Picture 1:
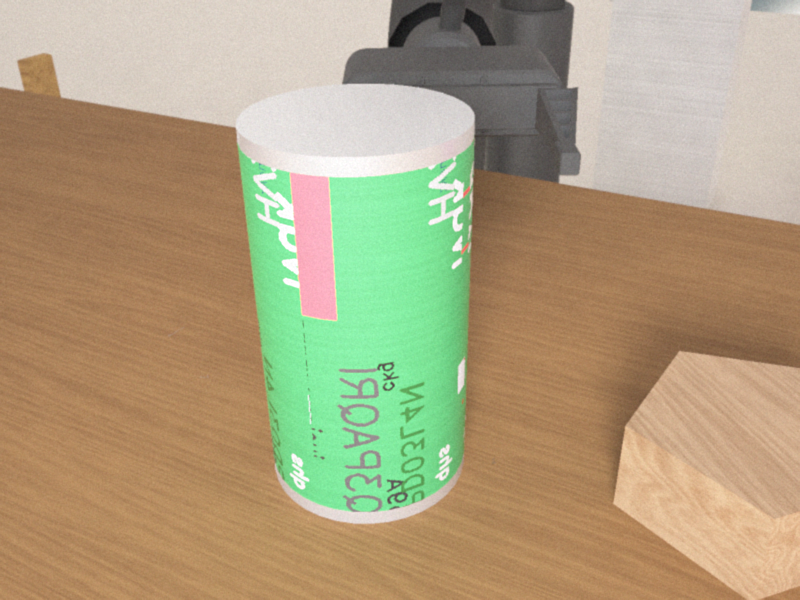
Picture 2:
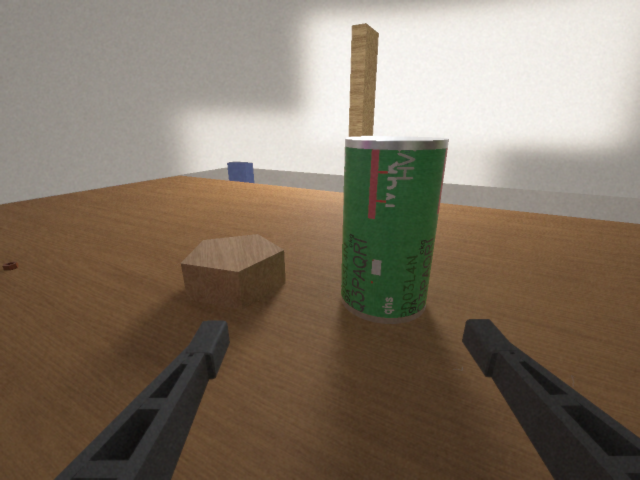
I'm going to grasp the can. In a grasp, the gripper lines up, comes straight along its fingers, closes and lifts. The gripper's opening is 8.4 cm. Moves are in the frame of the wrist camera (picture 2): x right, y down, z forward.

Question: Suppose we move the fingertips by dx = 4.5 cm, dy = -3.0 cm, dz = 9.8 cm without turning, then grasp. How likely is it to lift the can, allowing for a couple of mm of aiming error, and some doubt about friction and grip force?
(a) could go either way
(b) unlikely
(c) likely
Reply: a
